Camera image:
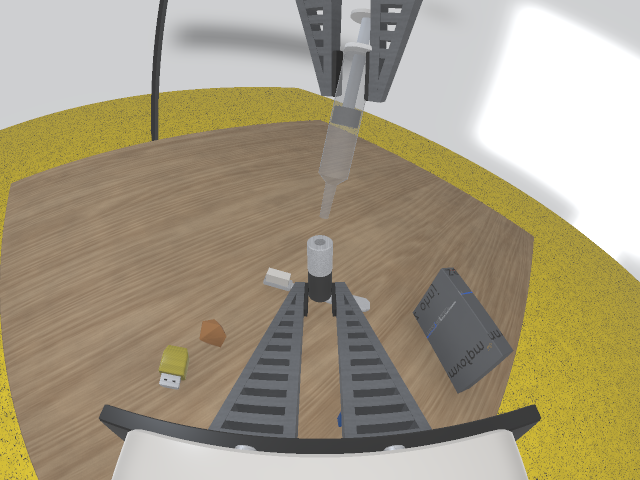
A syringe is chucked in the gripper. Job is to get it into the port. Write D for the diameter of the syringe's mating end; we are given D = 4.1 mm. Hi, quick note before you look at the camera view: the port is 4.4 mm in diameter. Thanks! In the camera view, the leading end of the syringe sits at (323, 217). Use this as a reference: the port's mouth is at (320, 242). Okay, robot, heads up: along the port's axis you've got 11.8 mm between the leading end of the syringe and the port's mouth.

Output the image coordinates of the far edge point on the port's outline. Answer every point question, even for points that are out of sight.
(320, 238)
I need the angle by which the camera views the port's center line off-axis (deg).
54
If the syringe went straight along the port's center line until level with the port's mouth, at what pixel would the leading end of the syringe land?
(323, 243)
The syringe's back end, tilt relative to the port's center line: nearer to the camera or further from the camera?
Further
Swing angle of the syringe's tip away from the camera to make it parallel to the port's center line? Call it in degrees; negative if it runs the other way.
+14
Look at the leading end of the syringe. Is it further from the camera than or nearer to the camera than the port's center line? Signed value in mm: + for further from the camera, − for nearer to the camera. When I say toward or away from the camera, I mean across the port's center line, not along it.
-0.8
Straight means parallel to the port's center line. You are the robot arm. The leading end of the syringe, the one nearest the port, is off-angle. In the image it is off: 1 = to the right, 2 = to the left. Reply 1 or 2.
2
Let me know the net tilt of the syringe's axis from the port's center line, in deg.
18
